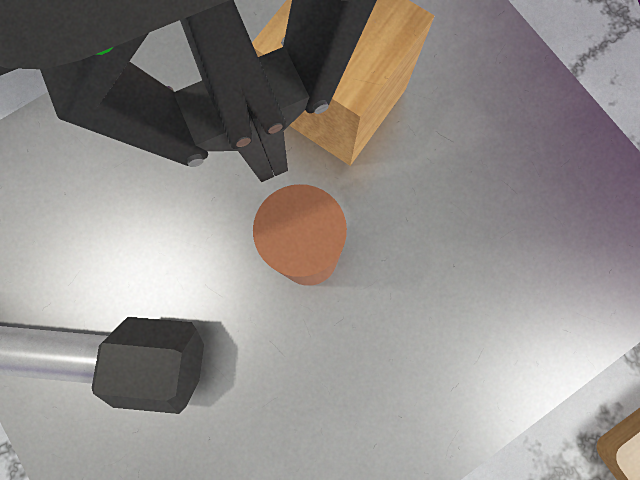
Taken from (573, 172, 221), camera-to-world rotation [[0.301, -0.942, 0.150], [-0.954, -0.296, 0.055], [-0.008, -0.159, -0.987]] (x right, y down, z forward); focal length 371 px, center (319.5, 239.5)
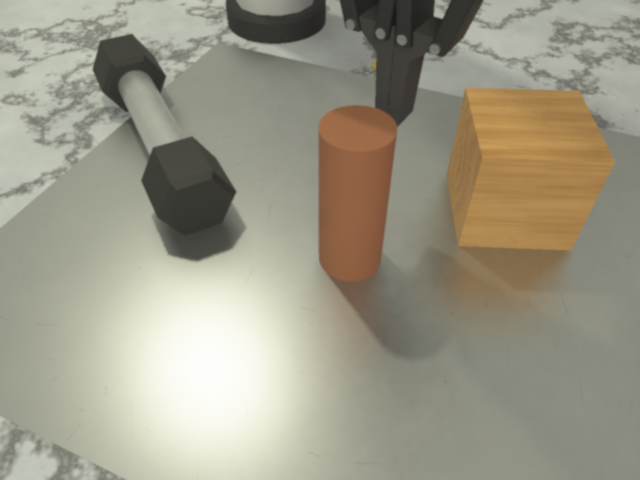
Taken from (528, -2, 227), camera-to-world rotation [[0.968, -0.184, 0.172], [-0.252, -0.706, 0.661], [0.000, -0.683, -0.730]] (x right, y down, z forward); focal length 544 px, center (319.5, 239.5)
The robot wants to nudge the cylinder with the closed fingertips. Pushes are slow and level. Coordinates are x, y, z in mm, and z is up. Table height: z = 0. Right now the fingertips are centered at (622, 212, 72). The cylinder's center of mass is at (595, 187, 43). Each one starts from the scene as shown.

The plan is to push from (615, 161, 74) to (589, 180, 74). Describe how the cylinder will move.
It starts to tip over.

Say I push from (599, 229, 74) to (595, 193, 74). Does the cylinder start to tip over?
Yes
